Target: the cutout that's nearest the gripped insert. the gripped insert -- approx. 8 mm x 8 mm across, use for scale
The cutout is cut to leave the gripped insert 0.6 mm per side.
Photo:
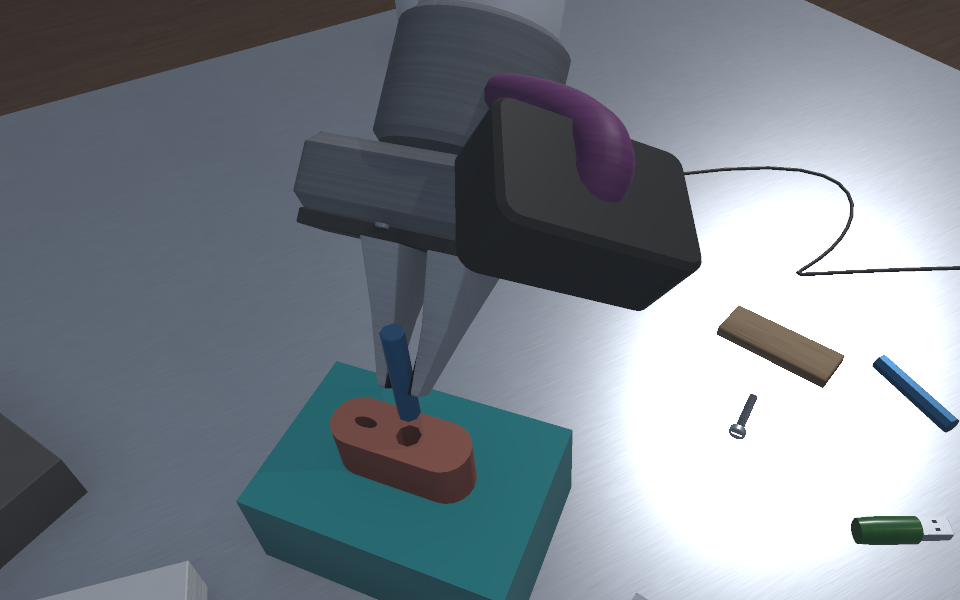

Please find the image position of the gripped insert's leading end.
(409, 413)

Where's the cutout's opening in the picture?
(408, 435)

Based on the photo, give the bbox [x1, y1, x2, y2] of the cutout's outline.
[396, 425, 421, 446]

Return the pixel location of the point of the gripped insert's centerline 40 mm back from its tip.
(393, 339)

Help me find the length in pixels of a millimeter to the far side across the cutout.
2.1

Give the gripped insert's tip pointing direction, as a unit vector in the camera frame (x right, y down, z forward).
[0.07, 0.72, 0.69]

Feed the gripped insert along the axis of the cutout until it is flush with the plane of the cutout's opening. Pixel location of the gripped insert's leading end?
(412, 428)

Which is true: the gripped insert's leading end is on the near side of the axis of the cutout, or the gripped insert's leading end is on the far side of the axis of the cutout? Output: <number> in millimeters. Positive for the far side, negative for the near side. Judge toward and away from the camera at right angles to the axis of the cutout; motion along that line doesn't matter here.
3

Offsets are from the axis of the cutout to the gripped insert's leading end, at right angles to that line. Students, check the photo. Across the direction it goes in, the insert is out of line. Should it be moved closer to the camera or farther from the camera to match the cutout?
Closer
